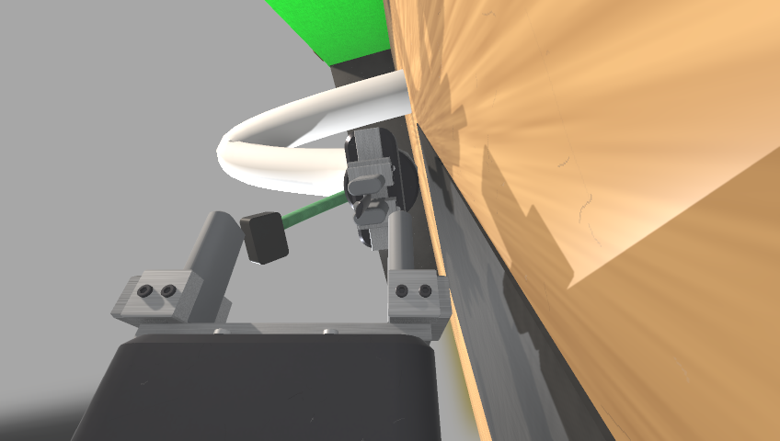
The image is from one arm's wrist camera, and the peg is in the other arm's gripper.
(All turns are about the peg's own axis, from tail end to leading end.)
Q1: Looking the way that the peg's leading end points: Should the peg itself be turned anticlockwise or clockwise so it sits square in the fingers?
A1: Clockwise
